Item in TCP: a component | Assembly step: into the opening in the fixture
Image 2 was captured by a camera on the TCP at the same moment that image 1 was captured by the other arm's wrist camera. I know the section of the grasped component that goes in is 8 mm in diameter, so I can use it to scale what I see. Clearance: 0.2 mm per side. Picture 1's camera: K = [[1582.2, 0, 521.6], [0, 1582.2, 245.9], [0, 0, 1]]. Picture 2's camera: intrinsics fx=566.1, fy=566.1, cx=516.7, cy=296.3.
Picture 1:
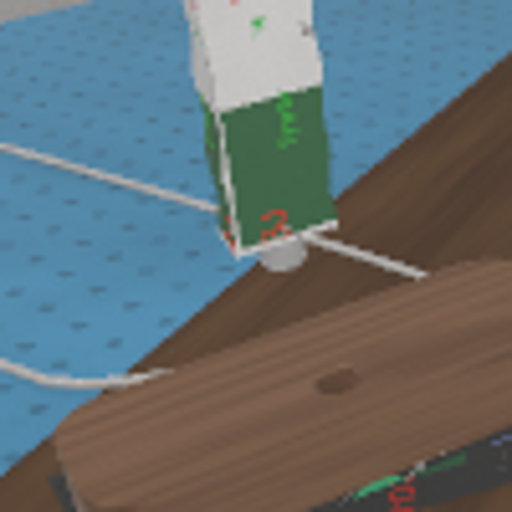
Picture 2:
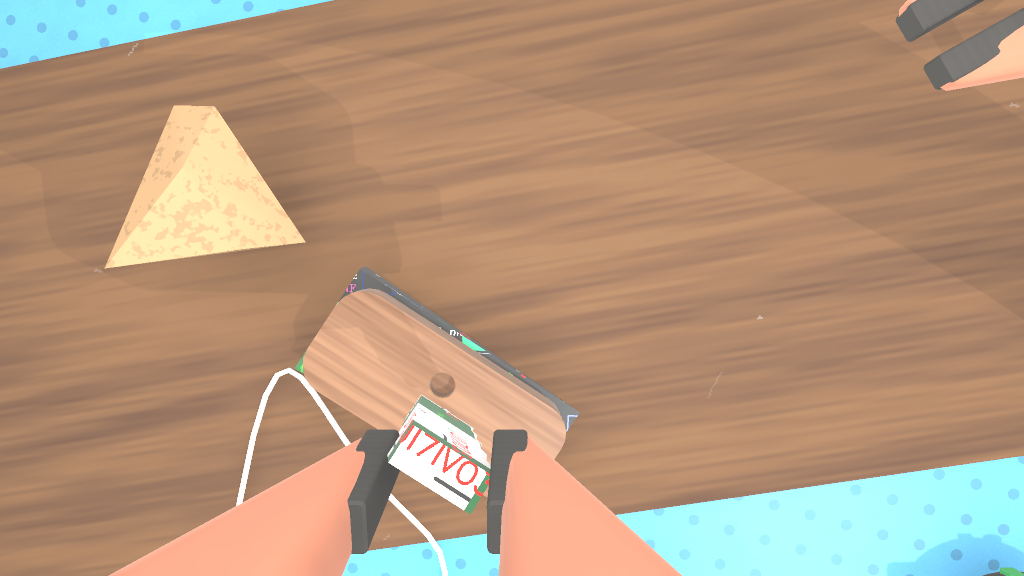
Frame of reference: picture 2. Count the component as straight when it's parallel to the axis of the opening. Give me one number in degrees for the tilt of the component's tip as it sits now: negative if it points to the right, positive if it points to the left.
+2°

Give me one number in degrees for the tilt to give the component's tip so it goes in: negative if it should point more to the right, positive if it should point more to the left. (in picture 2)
-2°

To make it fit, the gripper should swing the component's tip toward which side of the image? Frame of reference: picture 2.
Right

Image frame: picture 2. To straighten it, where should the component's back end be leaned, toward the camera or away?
It should be leaned away from the camera.

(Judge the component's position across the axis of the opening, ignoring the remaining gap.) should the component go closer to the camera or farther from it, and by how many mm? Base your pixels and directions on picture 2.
closer to the camera, 4.4 mm

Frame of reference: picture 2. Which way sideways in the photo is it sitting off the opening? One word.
right

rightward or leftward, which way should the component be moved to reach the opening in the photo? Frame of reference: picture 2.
leftward

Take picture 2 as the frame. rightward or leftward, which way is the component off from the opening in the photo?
rightward
